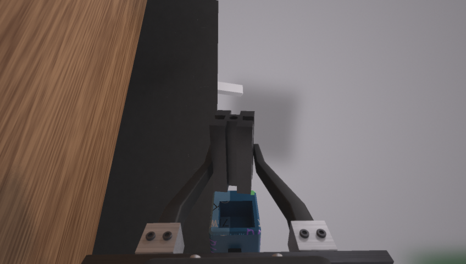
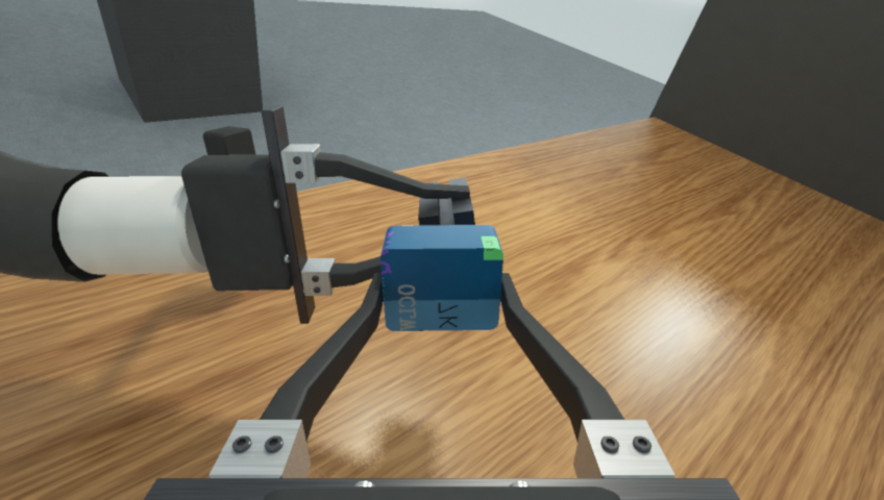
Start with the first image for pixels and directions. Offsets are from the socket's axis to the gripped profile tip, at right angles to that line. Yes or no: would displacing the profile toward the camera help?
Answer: Yes
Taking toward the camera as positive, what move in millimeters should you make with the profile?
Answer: 11 mm
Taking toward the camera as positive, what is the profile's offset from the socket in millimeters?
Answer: -11 mm
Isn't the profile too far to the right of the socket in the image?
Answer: No
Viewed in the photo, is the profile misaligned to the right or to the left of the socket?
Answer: Left
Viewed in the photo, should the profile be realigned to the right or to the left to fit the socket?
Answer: Right
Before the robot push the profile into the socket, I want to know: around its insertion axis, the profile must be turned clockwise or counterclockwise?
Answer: Counterclockwise
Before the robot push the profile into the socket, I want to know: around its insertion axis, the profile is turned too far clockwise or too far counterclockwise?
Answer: Too far clockwise
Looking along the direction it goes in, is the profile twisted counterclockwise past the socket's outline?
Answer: No.
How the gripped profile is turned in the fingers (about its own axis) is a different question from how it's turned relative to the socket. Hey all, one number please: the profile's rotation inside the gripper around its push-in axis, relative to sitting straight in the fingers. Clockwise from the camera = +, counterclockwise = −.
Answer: 8°
